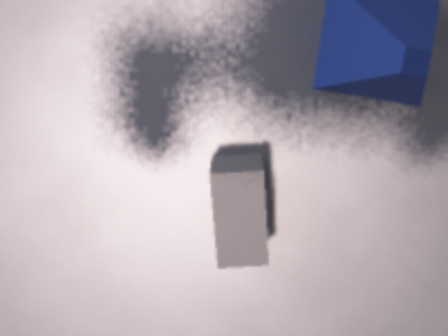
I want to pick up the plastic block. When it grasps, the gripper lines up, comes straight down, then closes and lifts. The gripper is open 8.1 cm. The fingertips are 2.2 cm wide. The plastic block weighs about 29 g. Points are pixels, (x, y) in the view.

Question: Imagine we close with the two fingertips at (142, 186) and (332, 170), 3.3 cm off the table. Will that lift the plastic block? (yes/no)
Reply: no
